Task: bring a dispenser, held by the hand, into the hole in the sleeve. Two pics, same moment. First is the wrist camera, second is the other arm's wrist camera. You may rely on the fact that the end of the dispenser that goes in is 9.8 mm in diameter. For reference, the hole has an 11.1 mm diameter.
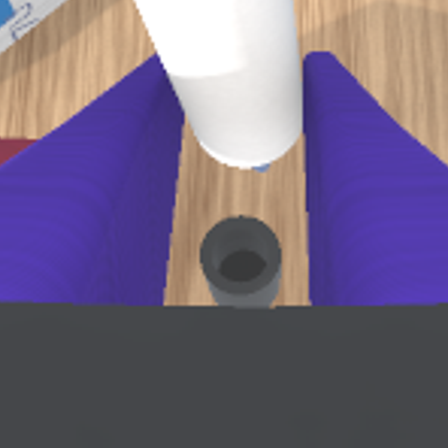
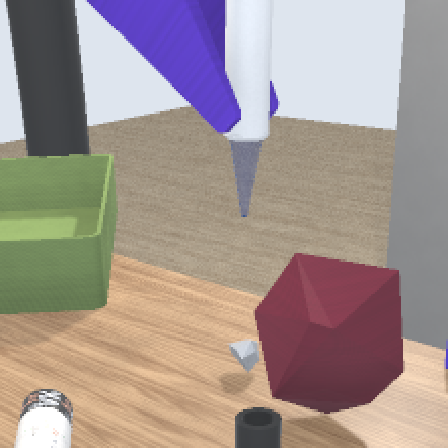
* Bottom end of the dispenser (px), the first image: [262, 165]
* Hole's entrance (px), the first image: [240, 255]
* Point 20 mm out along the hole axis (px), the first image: [237, 234]
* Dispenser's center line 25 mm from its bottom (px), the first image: [246, 109]
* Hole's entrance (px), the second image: [258, 418]
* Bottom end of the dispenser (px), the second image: [244, 215]
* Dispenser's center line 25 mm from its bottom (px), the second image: [246, 131]
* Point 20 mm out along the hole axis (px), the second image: [258, 366]
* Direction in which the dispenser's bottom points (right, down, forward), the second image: [0.00, 0.90, 0.43]
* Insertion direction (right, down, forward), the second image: [0.04, 0.88, 0.48]
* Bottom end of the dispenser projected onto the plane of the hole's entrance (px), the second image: [245, 422]
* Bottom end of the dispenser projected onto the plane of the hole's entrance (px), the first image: [266, 262]
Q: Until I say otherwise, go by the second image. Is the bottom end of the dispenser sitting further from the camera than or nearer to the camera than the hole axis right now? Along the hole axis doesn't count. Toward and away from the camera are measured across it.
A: Nearer
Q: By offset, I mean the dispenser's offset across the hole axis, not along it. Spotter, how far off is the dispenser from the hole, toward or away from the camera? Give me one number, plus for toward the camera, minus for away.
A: +2.9 mm
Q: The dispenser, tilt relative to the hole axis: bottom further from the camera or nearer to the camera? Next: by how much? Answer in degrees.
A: Nearer, 3°
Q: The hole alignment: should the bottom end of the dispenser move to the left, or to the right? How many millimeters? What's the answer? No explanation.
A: Right, 4.4 mm
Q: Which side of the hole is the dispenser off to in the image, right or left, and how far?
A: Left, 4.4 mm
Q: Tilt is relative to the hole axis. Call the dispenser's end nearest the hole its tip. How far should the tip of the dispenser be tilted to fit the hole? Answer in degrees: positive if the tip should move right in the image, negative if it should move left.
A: +2°
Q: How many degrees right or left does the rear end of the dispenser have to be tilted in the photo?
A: 2° left.
